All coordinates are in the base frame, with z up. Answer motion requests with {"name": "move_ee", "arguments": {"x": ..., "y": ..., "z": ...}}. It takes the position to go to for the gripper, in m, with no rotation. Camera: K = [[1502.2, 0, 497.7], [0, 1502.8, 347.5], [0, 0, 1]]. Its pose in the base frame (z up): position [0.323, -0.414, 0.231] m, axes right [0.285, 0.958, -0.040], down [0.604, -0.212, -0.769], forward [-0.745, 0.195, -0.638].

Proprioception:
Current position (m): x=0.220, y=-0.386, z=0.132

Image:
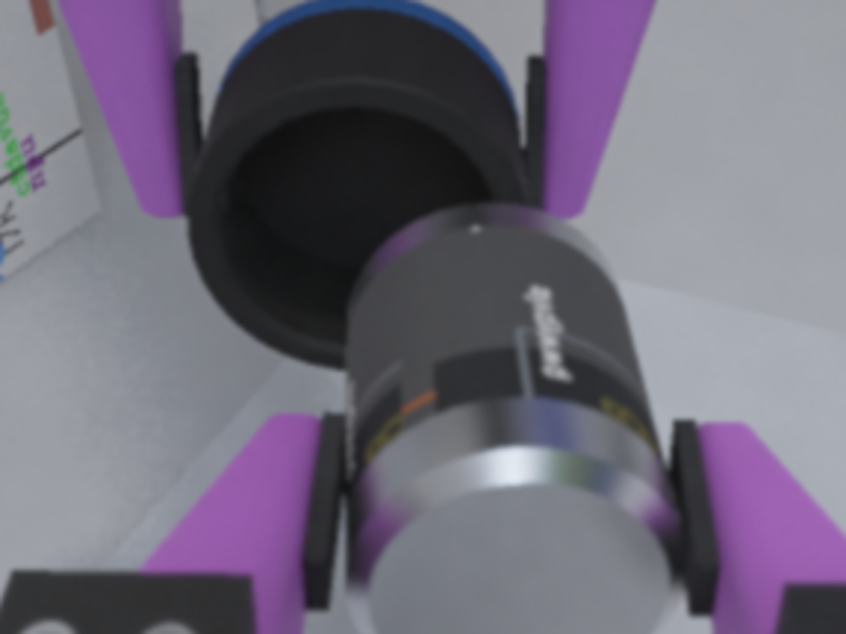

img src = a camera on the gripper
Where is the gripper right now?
x=0.220, y=-0.386, z=0.132
